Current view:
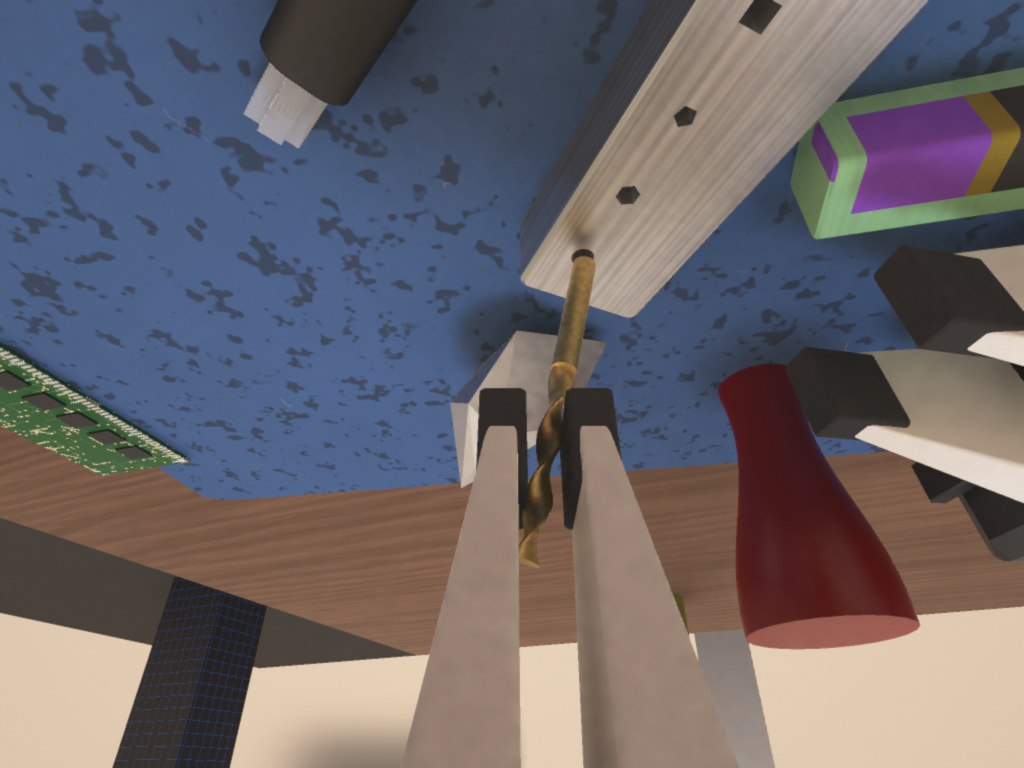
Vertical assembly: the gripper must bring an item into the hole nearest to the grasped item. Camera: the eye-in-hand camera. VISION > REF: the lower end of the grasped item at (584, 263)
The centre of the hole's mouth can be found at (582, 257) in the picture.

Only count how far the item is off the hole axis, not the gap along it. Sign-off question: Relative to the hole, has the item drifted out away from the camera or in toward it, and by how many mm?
In toward the camera, 1.8 mm
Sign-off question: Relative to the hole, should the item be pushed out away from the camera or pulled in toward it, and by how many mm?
Out away from the camera, 1.8 mm
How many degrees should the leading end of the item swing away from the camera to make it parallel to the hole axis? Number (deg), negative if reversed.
-3
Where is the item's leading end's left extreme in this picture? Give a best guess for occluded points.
(575, 263)
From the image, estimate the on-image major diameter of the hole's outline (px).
23 px
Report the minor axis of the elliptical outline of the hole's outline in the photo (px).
17 px
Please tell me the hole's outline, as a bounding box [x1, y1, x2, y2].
[571, 248, 594, 265]
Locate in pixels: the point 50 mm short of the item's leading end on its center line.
(547, 454)
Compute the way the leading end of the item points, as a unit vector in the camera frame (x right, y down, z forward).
[0.20, -0.80, 0.57]
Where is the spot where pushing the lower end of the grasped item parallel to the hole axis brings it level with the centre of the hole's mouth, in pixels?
(583, 251)
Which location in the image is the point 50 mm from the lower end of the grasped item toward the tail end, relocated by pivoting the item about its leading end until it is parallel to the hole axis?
(604, 462)
